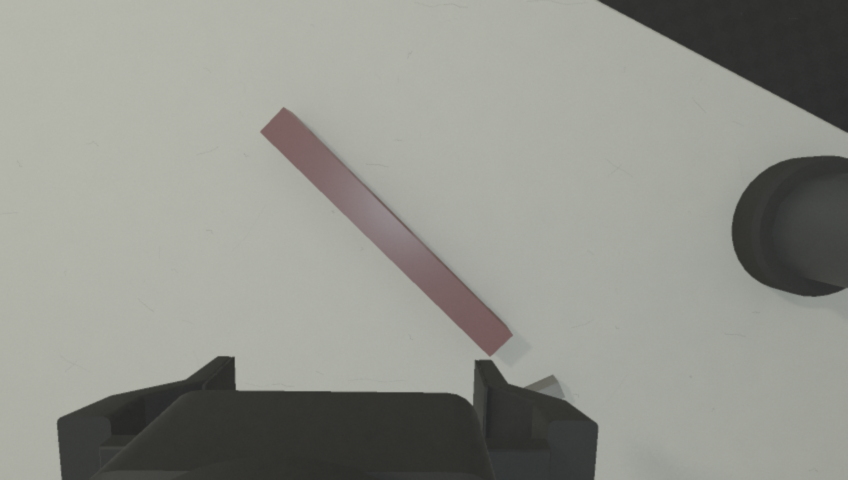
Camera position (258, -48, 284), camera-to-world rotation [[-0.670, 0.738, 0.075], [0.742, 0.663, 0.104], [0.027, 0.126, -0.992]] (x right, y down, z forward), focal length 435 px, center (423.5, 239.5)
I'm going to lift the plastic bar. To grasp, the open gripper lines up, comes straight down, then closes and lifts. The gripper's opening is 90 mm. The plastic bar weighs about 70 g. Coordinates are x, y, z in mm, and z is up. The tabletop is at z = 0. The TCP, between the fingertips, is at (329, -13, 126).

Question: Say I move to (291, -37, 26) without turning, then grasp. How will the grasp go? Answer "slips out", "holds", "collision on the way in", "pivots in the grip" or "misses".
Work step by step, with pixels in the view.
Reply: Open fingertips: (313, 236) and (464, 239)
Their height above the table: 26 mm
Way in: clear.
Between the pads: nothing. They close 7 mm short of it.
Answer: misses
